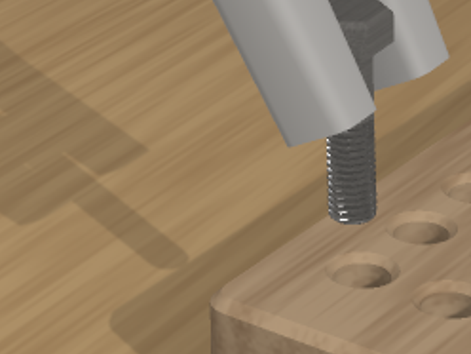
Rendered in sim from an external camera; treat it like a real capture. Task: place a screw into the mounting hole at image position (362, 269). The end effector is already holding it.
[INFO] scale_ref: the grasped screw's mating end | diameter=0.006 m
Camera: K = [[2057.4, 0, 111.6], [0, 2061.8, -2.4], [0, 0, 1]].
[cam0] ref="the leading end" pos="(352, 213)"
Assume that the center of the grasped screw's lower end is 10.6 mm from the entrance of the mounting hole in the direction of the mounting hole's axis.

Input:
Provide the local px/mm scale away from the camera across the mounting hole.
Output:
3.9
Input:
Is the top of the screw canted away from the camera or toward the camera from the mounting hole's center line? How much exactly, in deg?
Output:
3.4° toward
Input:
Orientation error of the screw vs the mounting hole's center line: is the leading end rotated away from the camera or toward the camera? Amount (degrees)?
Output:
3.4° away
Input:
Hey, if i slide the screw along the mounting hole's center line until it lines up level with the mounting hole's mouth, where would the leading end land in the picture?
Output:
(352, 290)
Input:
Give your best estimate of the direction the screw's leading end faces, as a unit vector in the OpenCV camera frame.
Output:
[0.07, 0.91, 0.41]
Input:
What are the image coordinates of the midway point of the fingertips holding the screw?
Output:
(370, 100)
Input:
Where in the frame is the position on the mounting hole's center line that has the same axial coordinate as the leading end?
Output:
(362, 193)
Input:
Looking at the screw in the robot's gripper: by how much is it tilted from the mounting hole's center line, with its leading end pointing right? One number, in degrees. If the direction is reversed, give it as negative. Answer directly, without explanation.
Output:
1.5
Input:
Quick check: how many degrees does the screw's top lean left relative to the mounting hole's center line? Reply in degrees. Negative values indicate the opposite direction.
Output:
1.5
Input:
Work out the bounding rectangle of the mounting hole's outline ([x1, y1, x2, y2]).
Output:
[333, 255, 391, 284]
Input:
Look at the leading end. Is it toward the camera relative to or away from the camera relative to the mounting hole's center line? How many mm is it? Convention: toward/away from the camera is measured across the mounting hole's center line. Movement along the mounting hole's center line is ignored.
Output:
5.3 mm toward
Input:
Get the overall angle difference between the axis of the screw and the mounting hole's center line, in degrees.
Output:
3.7
